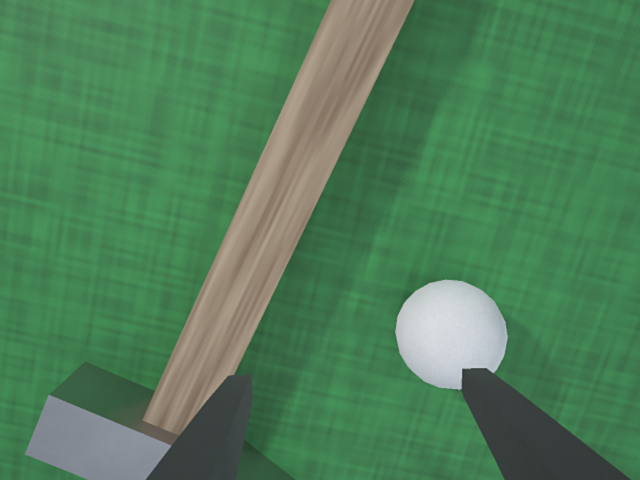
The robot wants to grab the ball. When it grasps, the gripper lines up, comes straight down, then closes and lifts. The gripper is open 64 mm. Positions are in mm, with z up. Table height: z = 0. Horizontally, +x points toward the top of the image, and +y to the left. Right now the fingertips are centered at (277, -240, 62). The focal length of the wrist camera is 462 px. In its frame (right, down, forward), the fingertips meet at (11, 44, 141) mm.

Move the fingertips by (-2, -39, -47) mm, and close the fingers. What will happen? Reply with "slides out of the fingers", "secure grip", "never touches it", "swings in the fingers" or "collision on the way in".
secure grip
